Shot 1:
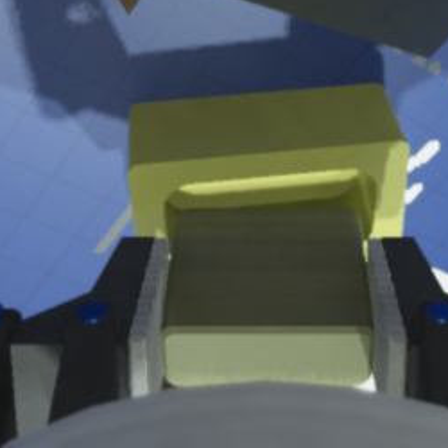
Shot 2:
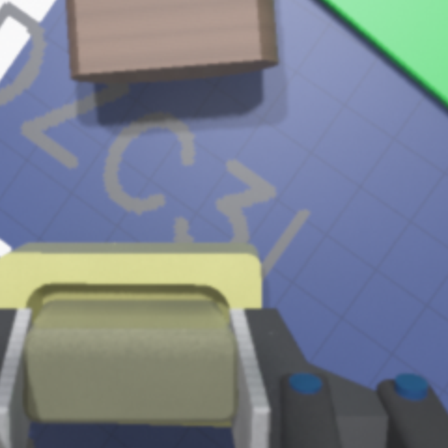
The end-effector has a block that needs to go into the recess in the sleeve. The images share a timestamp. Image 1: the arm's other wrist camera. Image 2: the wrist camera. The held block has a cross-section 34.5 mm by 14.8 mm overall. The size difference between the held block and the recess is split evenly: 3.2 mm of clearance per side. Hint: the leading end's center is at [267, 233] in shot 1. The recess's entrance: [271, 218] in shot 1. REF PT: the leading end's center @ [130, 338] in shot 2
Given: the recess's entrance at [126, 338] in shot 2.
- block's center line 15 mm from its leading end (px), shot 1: [267, 296]
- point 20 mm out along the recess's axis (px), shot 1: [286, 300]
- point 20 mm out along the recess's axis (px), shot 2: [111, 364]
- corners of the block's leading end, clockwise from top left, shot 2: [45, 303], [215, 303], [216, 372], [45, 372]
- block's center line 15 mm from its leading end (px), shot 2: [130, 357]
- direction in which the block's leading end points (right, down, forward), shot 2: [0.00, 0.07, 1.00]
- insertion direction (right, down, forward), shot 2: [0.13, 0.06, 0.99]
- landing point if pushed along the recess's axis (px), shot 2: [132, 334]
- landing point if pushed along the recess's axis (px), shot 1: [265, 221]

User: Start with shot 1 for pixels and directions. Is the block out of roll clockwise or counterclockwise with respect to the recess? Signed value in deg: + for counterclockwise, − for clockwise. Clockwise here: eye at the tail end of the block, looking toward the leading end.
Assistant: -0.7

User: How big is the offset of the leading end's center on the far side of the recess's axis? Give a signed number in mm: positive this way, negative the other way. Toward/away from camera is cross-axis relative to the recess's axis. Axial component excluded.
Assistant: 1

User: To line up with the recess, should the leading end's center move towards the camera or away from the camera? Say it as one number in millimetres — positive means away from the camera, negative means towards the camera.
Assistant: -1

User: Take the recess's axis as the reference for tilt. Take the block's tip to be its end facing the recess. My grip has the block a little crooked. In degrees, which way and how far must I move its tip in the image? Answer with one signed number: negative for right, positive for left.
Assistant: 7.3°

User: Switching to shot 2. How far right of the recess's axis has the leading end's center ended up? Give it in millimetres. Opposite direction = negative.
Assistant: 1

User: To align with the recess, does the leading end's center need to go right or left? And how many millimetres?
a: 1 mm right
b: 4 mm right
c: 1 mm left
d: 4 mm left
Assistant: c
